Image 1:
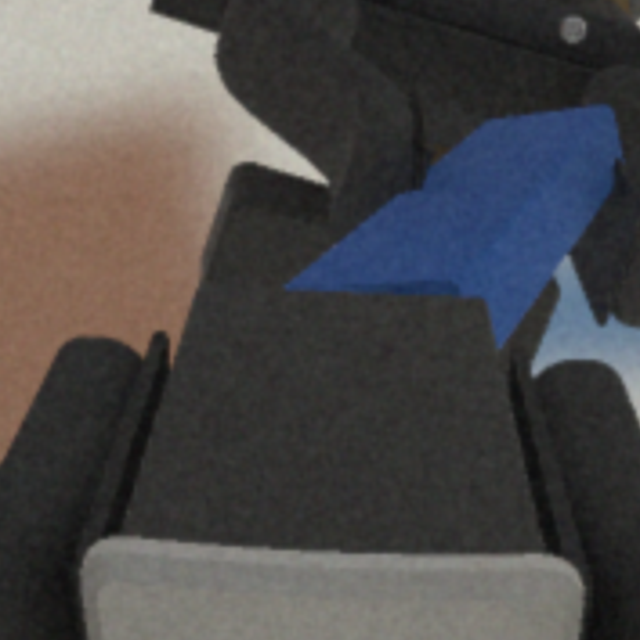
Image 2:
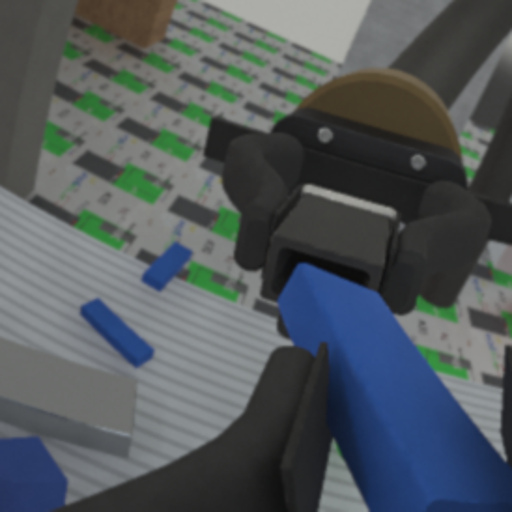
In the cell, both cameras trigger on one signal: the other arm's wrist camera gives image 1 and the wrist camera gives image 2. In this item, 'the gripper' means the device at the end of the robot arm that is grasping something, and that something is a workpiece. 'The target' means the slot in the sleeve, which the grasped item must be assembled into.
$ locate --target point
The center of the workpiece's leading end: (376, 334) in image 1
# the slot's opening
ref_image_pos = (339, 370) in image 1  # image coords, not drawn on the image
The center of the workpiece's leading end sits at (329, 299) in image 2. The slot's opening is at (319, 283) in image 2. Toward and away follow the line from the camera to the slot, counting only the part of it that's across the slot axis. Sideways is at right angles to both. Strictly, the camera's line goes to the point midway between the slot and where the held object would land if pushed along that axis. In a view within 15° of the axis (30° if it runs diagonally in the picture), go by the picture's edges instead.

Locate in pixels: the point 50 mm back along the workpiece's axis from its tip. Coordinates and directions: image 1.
(532, 170)

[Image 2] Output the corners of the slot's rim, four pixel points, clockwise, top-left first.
(279, 245), (371, 272), (359, 318), (269, 292)

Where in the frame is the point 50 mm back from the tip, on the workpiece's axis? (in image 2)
(437, 480)

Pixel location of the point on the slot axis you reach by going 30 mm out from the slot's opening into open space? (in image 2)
(291, 350)

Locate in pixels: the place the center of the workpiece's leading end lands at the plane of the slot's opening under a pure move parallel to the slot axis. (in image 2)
(335, 281)

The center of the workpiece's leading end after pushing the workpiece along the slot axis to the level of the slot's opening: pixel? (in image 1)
(377, 386)

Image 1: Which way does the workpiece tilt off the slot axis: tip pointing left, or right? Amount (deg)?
Left, 24°

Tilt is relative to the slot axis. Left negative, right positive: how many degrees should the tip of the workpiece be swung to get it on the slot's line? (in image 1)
24°

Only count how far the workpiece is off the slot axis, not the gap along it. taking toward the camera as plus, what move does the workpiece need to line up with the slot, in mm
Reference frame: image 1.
+1.4 mm

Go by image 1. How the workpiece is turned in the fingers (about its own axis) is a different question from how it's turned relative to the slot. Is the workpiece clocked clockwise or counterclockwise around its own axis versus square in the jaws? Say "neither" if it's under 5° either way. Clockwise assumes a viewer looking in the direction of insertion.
Clockwise

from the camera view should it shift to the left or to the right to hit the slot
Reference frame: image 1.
to the left

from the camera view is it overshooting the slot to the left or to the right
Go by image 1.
to the right

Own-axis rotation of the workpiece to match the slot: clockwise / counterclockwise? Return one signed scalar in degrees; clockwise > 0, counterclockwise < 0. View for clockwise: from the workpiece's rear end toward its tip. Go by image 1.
-16

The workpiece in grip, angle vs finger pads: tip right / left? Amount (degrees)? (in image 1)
Left, 23°

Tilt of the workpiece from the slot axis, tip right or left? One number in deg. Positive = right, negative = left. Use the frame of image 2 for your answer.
-24

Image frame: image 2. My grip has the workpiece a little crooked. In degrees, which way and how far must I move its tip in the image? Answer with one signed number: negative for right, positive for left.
-24°
